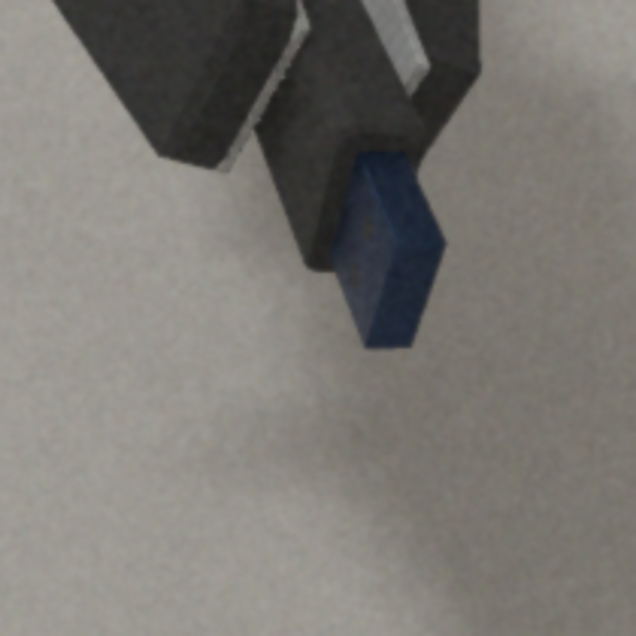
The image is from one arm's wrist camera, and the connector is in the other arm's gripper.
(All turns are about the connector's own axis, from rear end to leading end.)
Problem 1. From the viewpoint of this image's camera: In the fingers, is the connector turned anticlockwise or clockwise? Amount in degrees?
15° anticlockwise

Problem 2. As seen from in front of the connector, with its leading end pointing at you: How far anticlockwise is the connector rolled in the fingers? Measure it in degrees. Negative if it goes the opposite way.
15
